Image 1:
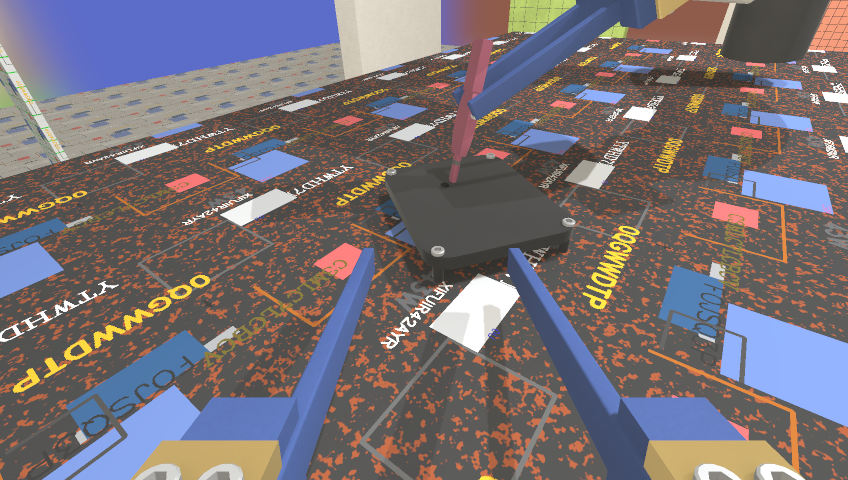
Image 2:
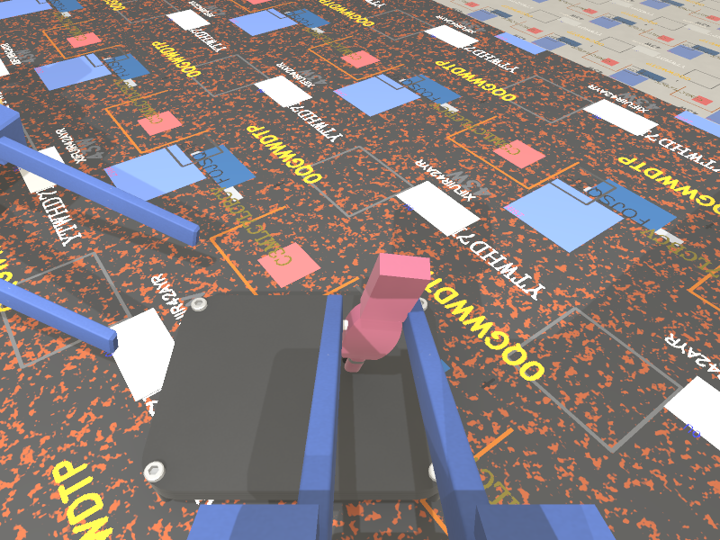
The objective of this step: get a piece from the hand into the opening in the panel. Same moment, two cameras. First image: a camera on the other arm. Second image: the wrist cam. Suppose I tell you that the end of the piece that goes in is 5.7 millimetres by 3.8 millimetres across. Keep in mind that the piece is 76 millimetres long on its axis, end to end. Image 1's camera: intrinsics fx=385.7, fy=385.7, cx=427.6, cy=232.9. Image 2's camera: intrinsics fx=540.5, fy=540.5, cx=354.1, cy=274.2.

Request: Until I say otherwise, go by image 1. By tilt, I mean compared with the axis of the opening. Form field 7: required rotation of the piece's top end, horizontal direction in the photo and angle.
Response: Left, 12°
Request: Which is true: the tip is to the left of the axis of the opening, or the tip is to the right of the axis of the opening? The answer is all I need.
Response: right
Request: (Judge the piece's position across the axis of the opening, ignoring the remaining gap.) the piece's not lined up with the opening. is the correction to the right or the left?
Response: to the left
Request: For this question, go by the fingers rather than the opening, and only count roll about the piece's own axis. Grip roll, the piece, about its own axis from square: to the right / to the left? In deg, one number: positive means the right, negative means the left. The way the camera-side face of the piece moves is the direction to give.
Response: -1
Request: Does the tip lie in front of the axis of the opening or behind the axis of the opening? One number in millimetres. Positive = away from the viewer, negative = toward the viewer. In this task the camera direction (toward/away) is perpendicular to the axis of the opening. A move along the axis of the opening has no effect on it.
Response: +2
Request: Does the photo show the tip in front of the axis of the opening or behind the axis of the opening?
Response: behind
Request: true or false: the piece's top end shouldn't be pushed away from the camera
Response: true
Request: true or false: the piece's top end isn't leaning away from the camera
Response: false
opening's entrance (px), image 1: (445, 185)
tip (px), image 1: (452, 181)
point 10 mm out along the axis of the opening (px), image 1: (445, 169)
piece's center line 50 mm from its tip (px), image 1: (472, 92)
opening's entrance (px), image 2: (351, 359)
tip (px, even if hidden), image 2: (351, 368)
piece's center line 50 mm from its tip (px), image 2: (381, 311)
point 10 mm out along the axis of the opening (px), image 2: (351, 342)
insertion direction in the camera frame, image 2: [0.00, 0.70, 0.71]
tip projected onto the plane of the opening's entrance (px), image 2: (351, 370)
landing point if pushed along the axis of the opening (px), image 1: (452, 183)
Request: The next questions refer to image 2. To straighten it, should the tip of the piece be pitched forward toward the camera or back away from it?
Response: The tip should be pitched forward toward the camera.
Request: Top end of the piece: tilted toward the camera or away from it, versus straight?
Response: Toward
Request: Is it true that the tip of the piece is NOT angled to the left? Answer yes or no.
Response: no
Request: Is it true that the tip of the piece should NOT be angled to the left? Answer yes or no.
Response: yes
